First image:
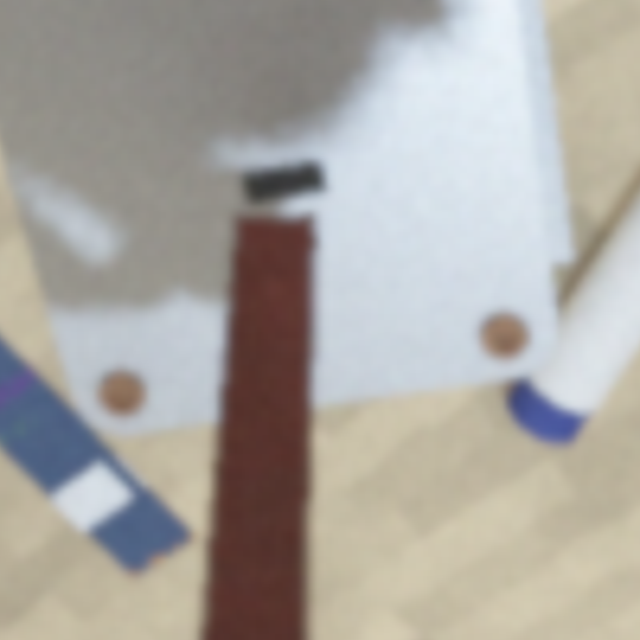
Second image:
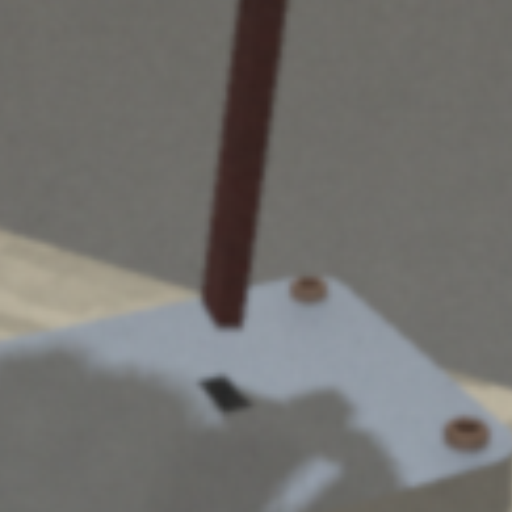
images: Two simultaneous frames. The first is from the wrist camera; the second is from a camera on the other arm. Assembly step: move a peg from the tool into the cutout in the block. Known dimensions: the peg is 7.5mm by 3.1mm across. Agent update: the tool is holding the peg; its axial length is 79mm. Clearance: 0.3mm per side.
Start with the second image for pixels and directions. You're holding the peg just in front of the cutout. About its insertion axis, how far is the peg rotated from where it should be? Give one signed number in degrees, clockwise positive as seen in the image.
+8°
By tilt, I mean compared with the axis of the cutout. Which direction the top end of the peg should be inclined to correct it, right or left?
It should be inclined to the left.
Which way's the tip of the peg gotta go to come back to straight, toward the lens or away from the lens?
Away
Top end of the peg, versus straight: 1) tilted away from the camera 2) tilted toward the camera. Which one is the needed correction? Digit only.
2
